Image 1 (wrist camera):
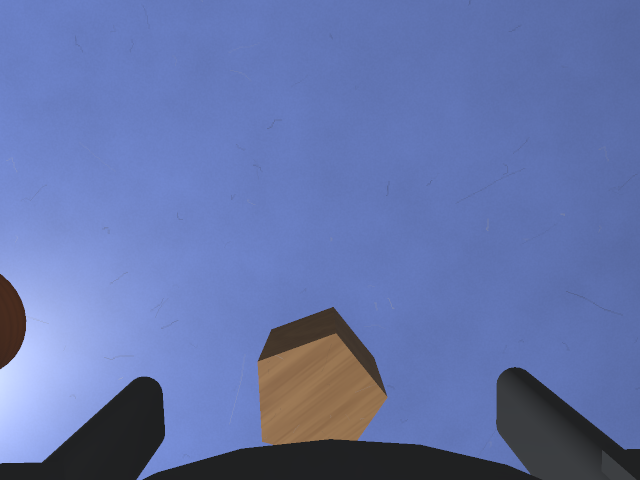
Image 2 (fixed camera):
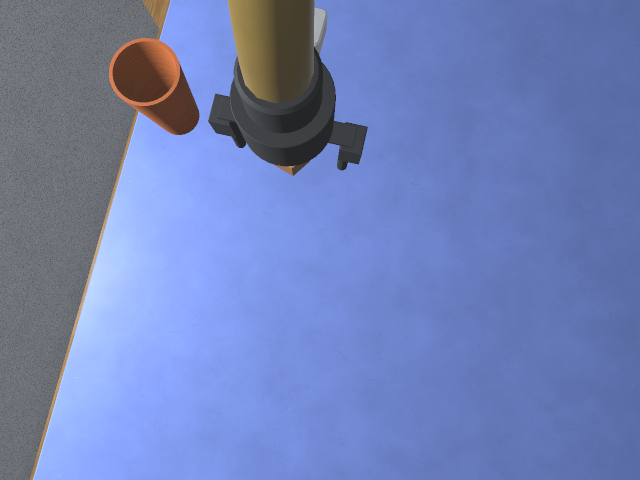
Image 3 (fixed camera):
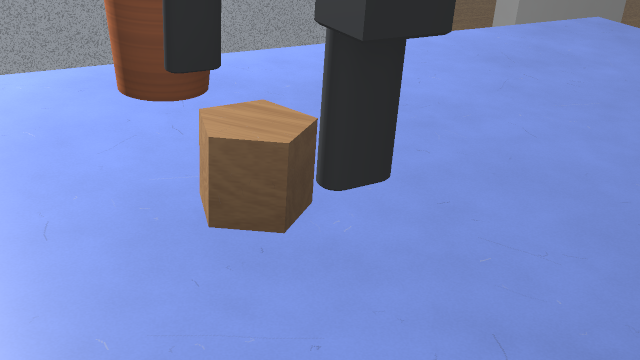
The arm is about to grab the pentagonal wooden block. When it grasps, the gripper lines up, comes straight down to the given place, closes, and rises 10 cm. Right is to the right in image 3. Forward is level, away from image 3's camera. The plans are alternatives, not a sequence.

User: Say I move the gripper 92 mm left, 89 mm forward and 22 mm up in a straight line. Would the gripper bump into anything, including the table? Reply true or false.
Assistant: true

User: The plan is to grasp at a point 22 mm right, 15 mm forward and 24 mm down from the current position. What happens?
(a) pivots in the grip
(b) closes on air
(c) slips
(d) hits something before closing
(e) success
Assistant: c

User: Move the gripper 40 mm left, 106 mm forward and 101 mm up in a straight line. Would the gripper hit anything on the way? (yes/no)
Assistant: yes
